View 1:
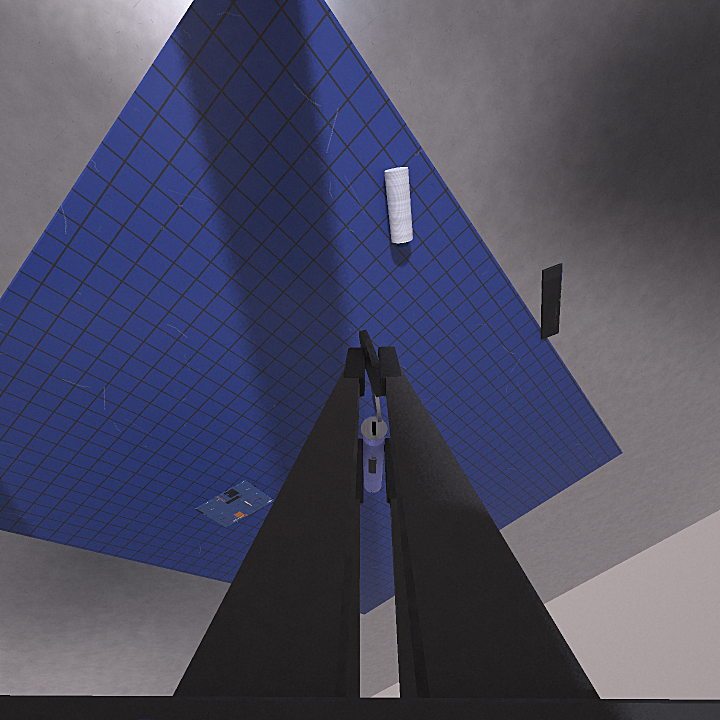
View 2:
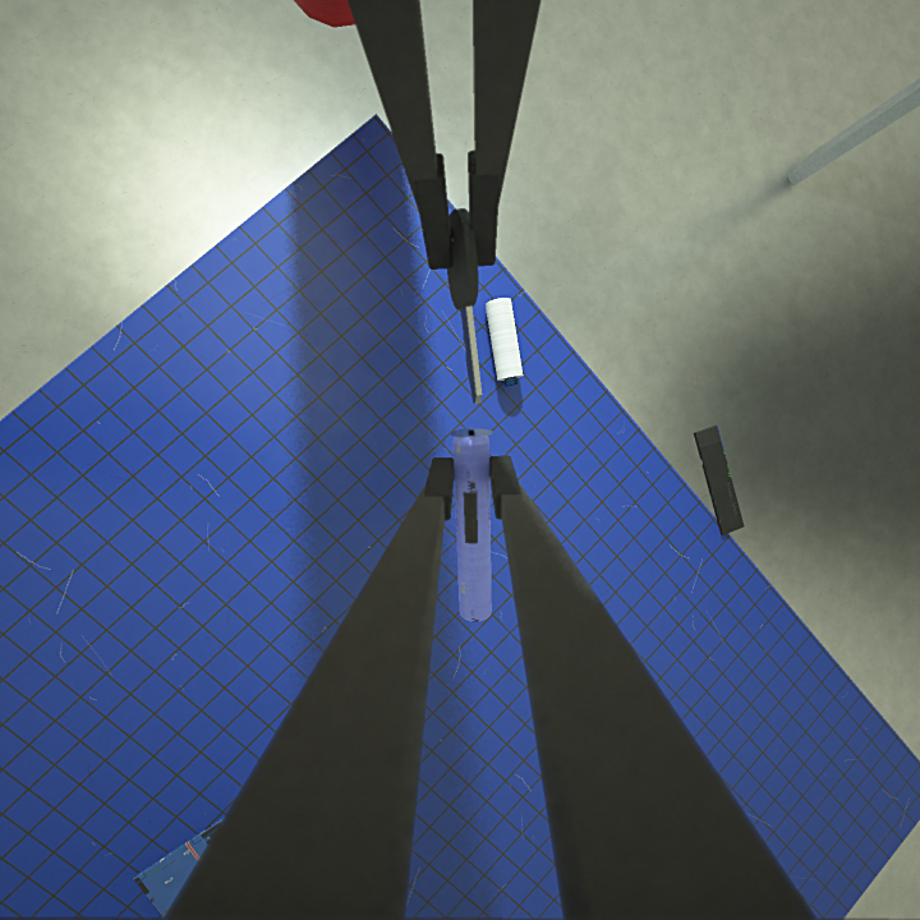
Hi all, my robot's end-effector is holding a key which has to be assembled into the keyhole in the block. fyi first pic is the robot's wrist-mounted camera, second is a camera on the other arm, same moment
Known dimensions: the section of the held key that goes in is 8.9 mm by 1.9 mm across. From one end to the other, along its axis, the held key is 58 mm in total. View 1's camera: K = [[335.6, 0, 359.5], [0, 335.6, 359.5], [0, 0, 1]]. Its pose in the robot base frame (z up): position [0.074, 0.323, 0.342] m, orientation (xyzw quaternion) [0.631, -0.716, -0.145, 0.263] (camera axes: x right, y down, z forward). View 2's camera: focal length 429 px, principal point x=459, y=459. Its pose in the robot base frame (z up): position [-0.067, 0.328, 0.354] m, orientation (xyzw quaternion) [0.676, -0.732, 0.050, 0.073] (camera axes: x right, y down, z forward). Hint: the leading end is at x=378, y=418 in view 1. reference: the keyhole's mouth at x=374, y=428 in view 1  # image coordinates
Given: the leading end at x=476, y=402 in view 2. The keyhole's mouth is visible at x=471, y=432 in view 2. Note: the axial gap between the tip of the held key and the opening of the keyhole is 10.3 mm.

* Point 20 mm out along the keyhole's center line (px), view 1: x=374, y=408
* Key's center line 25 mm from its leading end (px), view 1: x=374, y=389
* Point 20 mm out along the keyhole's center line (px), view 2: x=469, y=373
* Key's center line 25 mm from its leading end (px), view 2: x=467, y=326
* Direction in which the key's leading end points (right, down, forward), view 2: [0.13, 0.96, 0.26]
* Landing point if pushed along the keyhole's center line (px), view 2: x=477, y=432
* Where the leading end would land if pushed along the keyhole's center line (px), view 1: x=377, y=428
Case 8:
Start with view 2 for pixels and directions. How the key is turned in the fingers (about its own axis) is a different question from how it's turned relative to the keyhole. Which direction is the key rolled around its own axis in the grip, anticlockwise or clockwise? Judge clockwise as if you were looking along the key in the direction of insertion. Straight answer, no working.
Anticlockwise
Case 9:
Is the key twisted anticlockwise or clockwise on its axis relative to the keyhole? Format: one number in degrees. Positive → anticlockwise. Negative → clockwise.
14
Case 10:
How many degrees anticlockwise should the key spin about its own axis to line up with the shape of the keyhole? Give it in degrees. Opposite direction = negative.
-14
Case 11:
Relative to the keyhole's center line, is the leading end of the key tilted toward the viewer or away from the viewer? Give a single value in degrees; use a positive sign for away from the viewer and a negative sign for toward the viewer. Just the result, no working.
0
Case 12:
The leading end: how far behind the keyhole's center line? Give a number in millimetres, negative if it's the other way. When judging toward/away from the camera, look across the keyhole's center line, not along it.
0.1
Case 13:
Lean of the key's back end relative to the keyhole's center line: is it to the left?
Yes
